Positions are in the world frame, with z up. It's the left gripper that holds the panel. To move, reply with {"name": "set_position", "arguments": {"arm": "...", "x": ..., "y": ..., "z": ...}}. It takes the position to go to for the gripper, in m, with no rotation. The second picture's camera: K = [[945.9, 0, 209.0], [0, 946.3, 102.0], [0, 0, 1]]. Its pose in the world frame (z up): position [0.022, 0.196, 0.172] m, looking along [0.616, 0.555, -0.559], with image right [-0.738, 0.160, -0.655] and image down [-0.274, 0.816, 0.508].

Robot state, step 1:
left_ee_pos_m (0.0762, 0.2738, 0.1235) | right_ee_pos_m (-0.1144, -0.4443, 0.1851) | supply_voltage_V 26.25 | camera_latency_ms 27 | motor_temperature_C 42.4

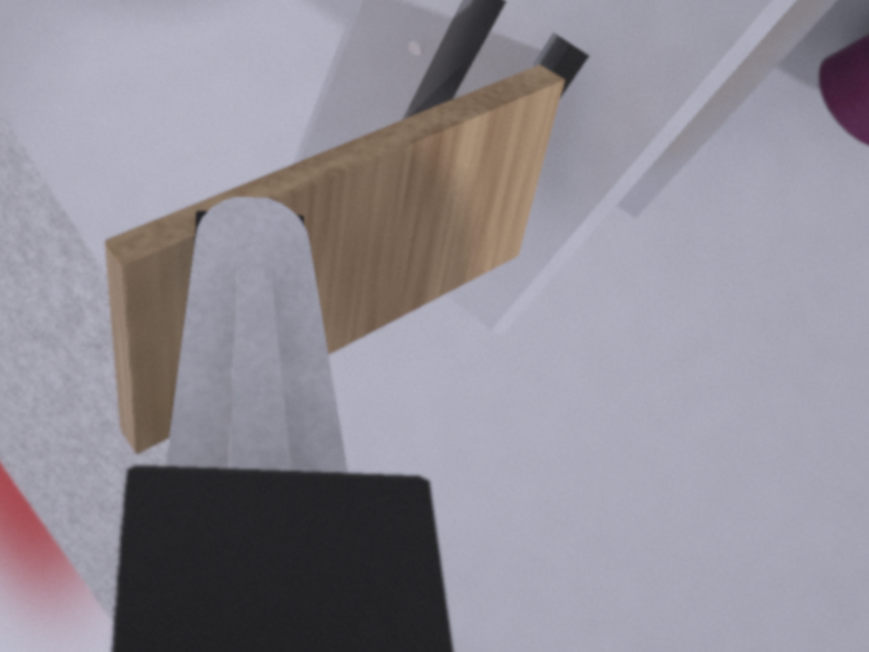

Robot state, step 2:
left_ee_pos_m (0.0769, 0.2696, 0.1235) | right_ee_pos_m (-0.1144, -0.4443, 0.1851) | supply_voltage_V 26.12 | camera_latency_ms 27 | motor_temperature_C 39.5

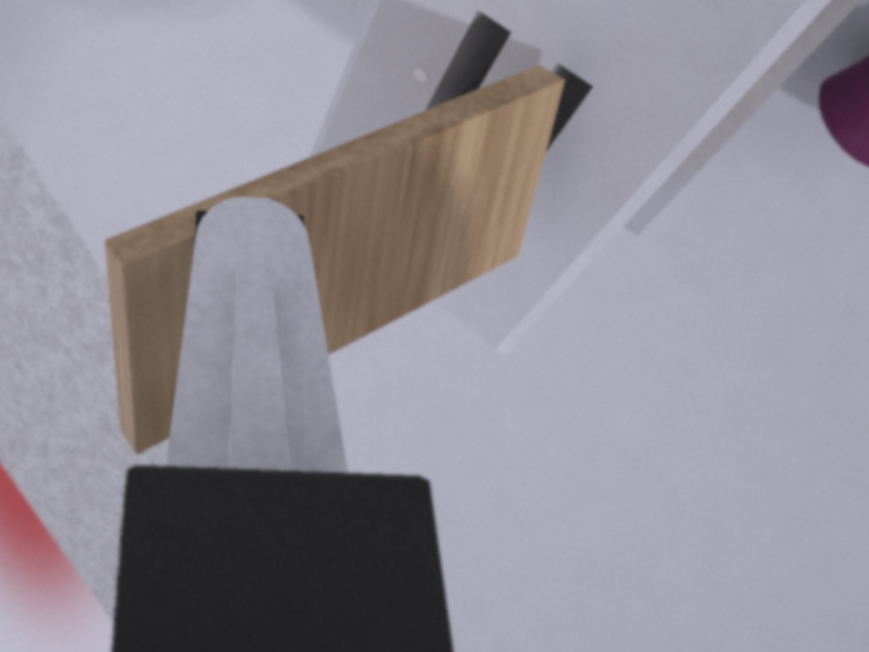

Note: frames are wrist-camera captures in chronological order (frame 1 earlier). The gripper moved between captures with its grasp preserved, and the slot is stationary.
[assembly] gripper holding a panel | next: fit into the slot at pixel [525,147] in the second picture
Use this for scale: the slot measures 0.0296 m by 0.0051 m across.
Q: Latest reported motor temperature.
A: 39.5 C
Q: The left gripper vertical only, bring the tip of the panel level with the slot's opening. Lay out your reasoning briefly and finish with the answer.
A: Now at (0.0769, 0.2696, 0.1235)
Move by (0.0000, 0.0000, -0.0051)
x: 0.0769 + 0.0000 = 0.0769
y: 0.2696 + 0.0000 = 0.2696
z: 0.1235 - 0.0051 = 0.1184
Answer: {"name": "set_position", "arguments": {"arm": "left", "x": 0.0769, "y": 0.2696, "z": 0.1184}}
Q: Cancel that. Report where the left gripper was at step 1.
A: (0.0762, 0.2738, 0.1235)
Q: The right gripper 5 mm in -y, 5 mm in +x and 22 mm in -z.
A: {"name": "set_position", "arguments": {"arm": "right", "x": -0.1094, "y": -0.4493, "z": 0.1631}}
